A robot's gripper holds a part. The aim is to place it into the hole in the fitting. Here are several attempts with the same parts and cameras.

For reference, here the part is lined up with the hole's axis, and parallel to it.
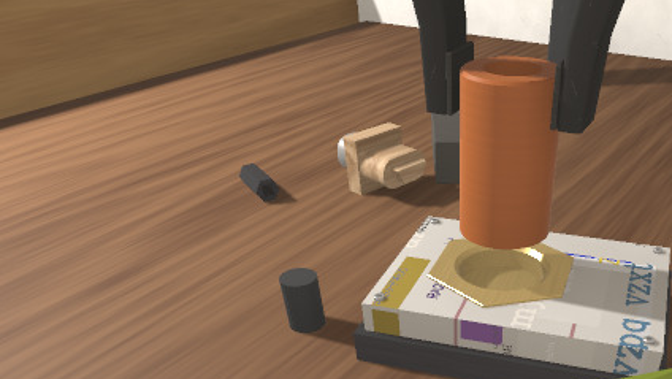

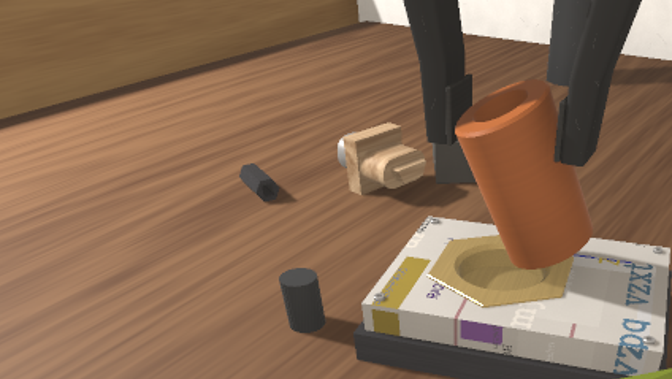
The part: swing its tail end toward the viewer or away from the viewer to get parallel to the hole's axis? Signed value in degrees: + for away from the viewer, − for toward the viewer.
5
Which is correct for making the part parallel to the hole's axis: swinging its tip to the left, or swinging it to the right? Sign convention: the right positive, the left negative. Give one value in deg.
-24
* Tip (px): (550,241)

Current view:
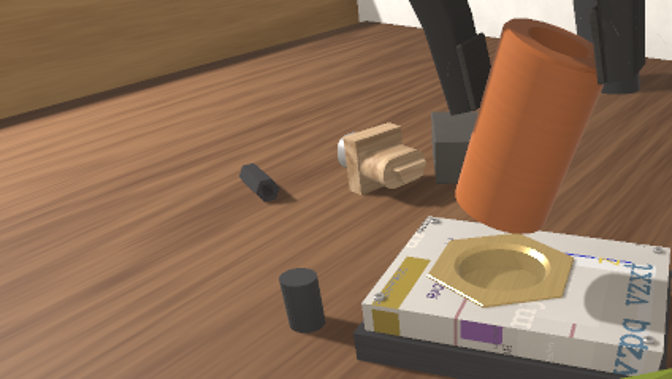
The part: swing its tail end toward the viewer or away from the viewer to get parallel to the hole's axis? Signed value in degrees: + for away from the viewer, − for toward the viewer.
5
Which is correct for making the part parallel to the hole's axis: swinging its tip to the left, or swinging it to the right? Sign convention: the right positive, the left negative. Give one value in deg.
16
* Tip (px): (501,205)

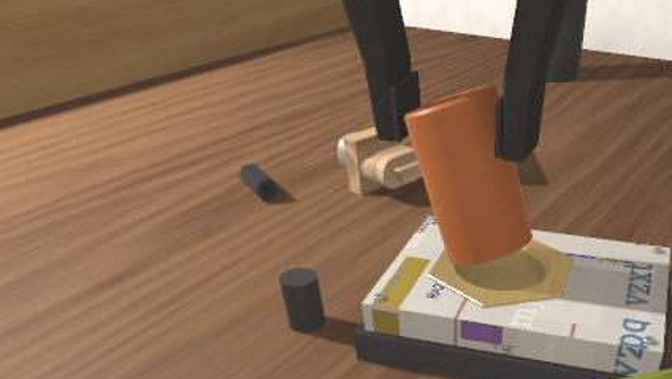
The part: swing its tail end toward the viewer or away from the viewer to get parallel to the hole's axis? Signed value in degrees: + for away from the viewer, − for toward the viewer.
-10
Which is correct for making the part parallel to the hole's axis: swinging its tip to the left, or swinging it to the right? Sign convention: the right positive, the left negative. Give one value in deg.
-18
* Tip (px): (490,247)

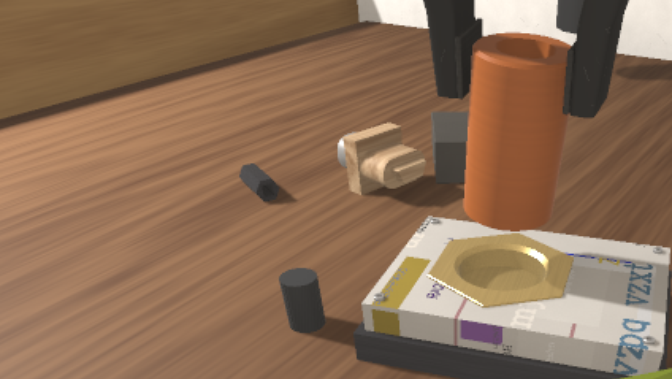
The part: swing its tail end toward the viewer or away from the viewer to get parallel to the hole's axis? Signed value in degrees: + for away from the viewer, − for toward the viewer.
4
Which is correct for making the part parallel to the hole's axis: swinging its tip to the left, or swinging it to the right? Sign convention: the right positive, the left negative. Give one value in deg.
3
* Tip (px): (507,208)

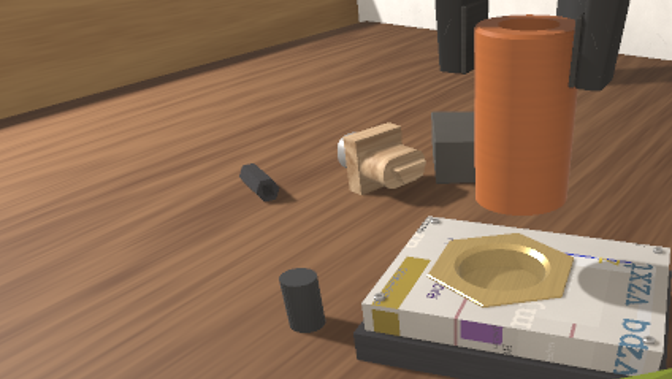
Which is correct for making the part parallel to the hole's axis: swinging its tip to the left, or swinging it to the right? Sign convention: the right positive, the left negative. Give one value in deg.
-1
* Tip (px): (520,196)

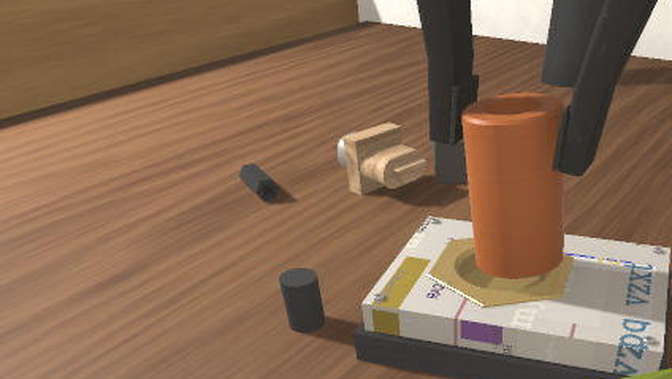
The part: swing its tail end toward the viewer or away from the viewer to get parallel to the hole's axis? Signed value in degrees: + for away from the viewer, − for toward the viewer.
-1
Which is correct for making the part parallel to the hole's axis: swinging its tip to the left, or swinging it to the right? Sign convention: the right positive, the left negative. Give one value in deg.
-6
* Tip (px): (519,257)

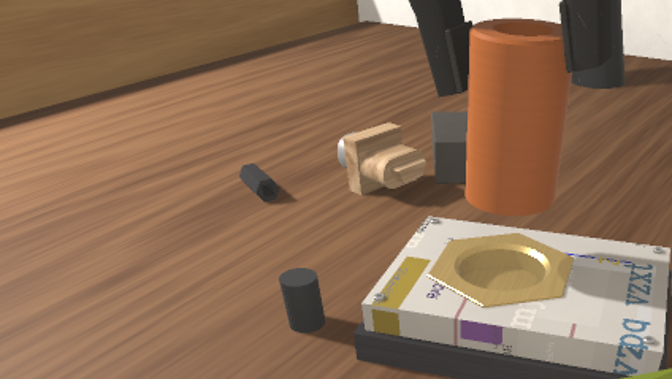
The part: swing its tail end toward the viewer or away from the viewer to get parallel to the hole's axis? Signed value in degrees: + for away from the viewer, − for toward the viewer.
1
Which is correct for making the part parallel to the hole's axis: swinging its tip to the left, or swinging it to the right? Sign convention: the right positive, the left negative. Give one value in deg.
1
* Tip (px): (510,196)
